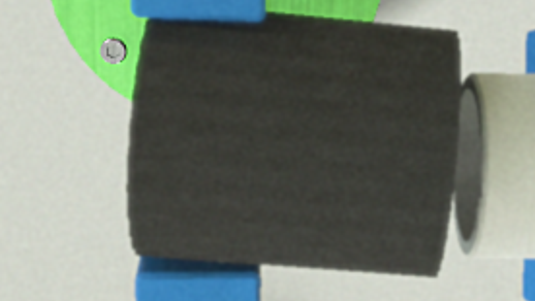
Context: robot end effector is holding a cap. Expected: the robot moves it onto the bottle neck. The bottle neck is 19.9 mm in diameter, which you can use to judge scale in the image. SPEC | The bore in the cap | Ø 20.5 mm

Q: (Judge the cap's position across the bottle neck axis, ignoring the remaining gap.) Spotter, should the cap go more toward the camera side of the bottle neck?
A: No
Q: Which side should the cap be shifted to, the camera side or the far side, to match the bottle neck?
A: The far side, 3.1 mm.
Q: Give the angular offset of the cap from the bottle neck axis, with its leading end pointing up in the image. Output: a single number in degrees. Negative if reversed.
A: -4
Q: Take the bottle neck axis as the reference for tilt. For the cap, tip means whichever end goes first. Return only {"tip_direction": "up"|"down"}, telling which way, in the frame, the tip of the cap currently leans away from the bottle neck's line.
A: {"tip_direction": "down"}
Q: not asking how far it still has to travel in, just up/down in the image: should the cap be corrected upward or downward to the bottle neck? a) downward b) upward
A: a
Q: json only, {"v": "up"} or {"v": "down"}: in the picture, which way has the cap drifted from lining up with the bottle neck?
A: {"v": "up"}
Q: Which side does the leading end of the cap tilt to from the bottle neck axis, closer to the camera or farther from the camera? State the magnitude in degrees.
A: Closer, 4°
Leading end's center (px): (445,154)
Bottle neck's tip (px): (466,165)
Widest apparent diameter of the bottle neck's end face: 186 px
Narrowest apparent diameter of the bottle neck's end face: 33 px
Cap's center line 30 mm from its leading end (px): (150,128)
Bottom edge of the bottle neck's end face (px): (465,258)
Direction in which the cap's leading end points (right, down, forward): [0.99, 0.08, 0.13]
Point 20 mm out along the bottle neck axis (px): (276,163)
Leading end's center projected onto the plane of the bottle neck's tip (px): (471,154)
